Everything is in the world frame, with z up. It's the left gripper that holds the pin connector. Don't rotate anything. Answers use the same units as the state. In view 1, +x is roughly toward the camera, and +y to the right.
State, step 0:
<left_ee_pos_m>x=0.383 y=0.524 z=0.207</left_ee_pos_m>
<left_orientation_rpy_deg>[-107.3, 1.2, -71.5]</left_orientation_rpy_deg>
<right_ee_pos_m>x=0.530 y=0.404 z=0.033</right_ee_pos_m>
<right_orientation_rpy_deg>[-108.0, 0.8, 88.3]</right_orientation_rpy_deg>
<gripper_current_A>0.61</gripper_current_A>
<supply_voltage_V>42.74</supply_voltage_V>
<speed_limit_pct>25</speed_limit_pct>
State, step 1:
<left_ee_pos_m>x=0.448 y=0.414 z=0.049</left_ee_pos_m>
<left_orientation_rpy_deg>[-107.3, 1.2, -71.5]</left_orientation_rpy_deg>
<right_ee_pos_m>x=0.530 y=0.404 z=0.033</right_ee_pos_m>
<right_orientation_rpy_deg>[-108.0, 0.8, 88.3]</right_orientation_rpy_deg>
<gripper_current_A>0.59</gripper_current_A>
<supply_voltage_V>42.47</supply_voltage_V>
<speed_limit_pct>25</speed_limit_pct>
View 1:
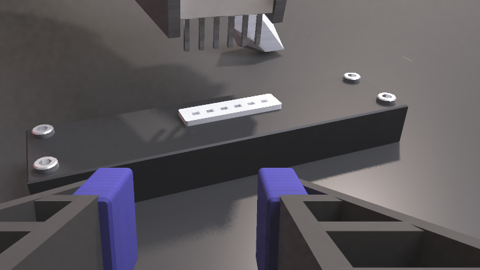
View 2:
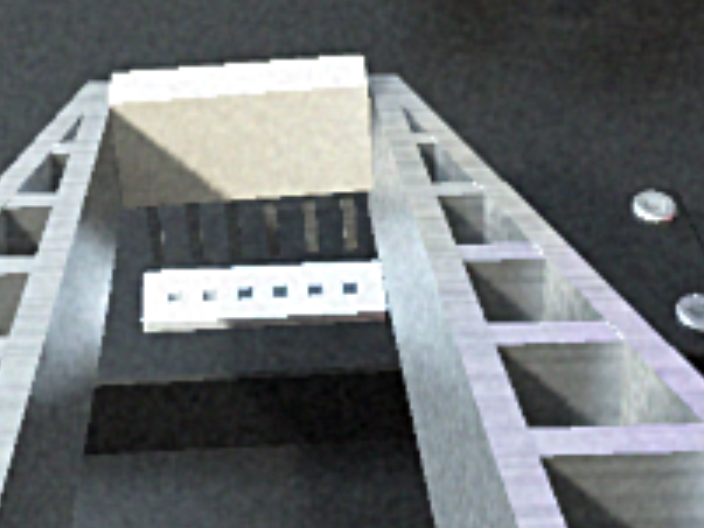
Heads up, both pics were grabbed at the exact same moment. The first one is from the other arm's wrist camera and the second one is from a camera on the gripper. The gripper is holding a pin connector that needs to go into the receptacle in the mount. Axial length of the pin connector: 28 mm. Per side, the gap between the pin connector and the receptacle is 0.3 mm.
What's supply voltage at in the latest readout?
42.47 V
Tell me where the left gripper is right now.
x=0.448 y=0.414 z=0.049
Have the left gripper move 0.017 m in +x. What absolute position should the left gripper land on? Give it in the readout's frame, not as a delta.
x=0.465 y=0.414 z=0.049
